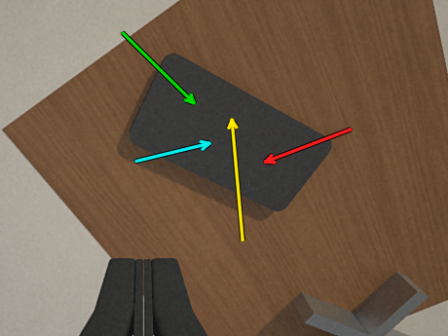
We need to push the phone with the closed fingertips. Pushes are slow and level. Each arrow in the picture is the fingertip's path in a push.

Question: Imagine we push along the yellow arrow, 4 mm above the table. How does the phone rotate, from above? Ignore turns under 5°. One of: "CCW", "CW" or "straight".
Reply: CCW
